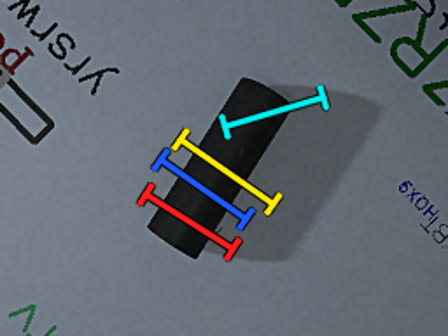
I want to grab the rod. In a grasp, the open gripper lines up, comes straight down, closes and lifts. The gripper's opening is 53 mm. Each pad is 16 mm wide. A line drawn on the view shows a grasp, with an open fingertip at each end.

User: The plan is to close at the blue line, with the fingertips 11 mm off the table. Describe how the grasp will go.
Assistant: It's held firmly, and lifts cleanly.
